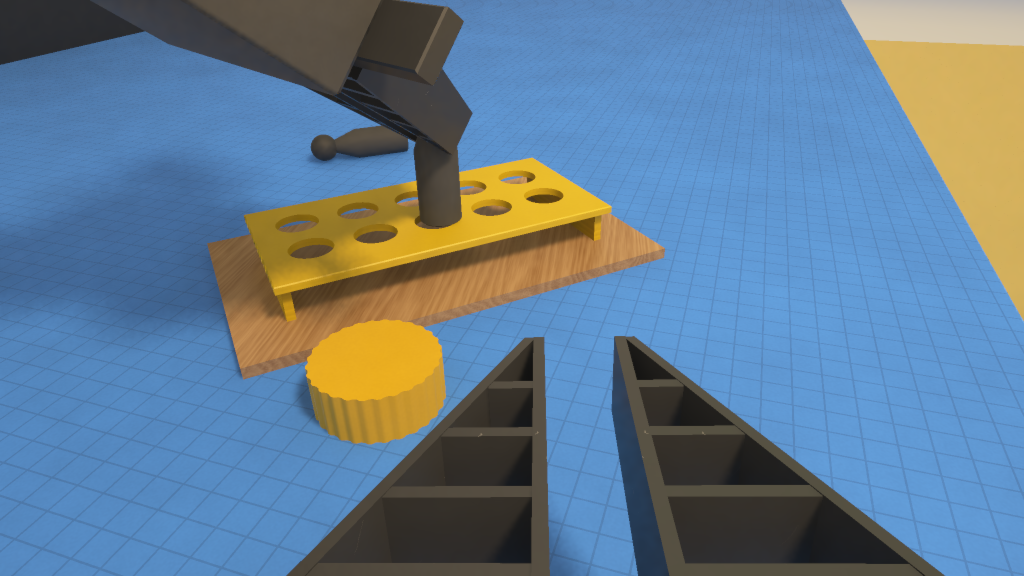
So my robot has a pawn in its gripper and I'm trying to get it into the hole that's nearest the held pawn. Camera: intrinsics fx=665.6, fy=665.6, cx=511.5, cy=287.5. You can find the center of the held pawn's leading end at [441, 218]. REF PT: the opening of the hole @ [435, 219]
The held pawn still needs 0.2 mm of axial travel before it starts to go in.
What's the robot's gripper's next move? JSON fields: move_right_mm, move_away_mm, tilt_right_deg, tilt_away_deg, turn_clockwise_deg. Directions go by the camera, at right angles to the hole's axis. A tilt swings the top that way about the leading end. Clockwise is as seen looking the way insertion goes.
{"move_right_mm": -2.0, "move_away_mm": -0.6, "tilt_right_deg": 0, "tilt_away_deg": 0, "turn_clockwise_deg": 0}
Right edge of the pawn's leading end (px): [460, 217]
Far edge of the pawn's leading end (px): [440, 210]
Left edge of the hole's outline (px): [414, 221]
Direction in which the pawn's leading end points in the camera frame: [0.02, 0.86, 0.51]
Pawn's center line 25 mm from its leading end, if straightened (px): [435, 152]
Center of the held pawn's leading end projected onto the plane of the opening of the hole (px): [441, 218]
